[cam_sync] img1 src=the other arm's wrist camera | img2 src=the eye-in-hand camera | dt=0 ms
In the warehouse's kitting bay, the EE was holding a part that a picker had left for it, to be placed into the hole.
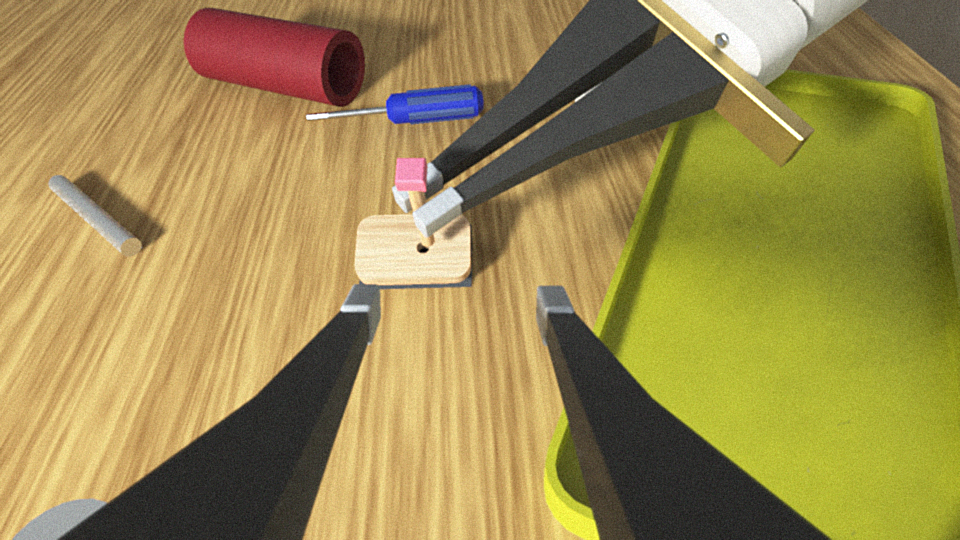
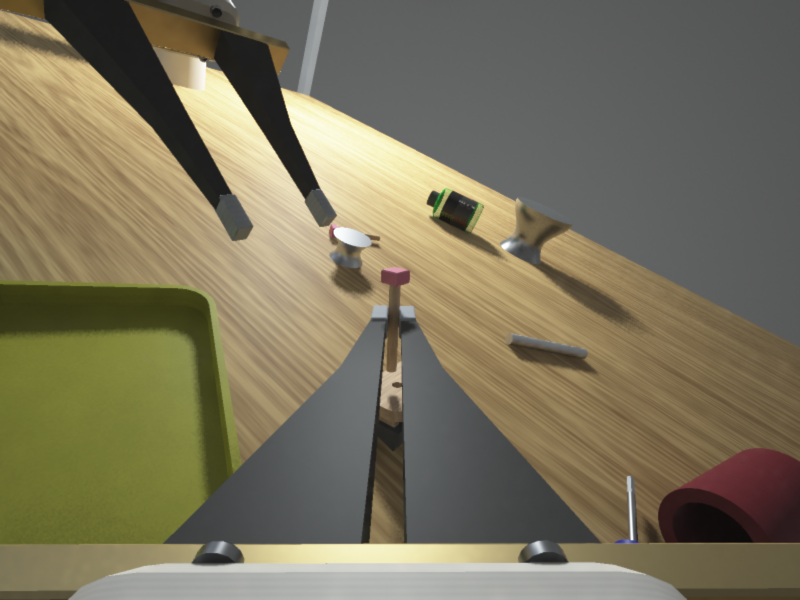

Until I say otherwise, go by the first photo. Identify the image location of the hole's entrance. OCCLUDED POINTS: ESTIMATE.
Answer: (422, 247)
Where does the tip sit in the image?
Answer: (428, 240)
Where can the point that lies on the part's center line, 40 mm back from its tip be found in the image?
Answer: (411, 175)
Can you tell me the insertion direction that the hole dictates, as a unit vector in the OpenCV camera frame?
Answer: [0.05, 0.41, 0.91]
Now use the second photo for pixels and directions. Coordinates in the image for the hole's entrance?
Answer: (397, 384)
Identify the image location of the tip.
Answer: (391, 369)
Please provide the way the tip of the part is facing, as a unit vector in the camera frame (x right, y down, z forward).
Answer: [-0.05, 0.95, 0.31]
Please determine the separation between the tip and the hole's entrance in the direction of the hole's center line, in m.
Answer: 0.0079 m
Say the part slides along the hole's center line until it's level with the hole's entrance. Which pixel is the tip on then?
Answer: (390, 386)
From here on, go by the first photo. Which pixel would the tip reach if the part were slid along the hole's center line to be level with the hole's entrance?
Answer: (430, 251)
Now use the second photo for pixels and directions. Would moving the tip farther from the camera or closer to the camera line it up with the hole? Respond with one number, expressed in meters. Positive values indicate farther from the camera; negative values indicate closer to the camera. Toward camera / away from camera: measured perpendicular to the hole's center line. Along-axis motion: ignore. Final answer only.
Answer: +0.0014
